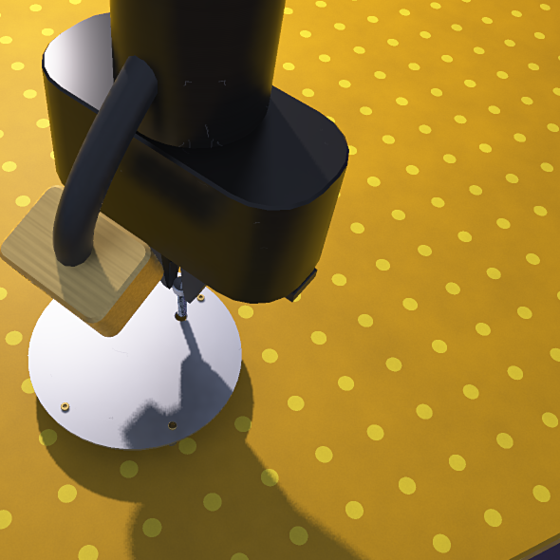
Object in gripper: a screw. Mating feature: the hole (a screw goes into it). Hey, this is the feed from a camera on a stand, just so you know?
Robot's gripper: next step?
Swing the screw's upper end 2° right and 4° to the far side, pivoting on its bottom. Then slide it straight in.
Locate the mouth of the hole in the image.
x=181, y=315
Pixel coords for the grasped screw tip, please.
x=182, y=312
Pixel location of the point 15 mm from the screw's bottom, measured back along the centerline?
x=182, y=298
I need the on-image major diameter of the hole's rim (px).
12
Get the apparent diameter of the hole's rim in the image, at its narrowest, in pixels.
10
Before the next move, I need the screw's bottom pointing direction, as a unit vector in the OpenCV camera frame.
[-0.06, 0.55, 0.83]
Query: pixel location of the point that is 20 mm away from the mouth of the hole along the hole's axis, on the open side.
x=182, y=294
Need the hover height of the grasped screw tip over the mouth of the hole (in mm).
3.7
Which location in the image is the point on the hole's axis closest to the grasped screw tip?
x=181, y=312
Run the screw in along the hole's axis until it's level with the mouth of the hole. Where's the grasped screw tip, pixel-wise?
x=181, y=316
